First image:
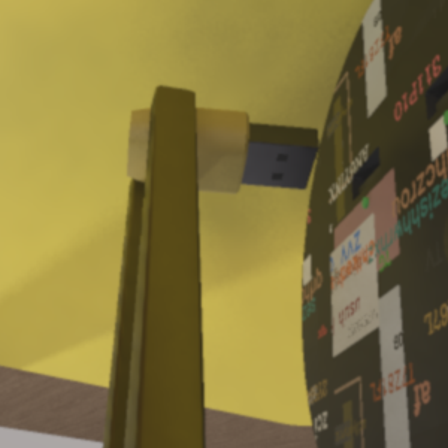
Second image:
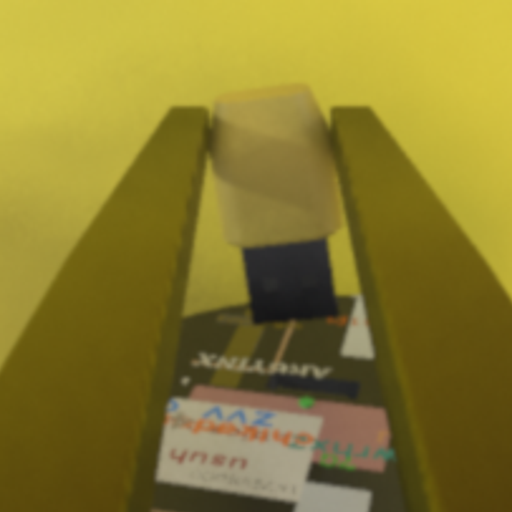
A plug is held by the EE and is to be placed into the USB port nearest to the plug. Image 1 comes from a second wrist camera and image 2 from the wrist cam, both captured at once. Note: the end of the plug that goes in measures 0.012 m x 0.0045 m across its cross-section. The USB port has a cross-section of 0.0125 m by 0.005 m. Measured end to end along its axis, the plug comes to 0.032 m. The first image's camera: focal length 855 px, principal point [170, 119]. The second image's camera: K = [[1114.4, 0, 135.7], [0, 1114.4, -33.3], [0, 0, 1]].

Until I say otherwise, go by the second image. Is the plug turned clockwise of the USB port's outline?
No.
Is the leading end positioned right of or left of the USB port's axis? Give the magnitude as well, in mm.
2 mm left
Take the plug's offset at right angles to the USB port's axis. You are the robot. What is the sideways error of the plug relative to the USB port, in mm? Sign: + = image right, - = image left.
-2 mm
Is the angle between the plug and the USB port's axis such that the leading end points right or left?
Right
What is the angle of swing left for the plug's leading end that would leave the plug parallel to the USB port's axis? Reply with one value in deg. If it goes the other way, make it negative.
7
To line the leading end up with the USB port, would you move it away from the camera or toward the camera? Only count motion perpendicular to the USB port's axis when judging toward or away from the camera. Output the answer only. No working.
Toward
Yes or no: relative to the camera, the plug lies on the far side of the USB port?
Yes
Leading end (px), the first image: [311, 159]
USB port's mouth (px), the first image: [365, 174]
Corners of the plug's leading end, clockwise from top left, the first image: [318, 127], [319, 148], [306, 190], [304, 170]
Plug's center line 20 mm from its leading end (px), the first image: [197, 149]
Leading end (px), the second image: [295, 315]
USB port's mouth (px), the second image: [313, 385]
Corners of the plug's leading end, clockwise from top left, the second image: [252, 313], [337, 304], [339, 317], [252, 326]
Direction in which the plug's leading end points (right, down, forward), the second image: [0.16, 0.98, 0.08]
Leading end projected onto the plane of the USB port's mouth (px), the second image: [296, 373]
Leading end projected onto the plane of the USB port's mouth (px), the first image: [358, 166]
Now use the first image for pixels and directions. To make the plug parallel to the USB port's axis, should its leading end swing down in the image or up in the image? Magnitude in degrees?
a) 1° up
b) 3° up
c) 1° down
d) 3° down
d
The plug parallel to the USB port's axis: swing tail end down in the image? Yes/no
No
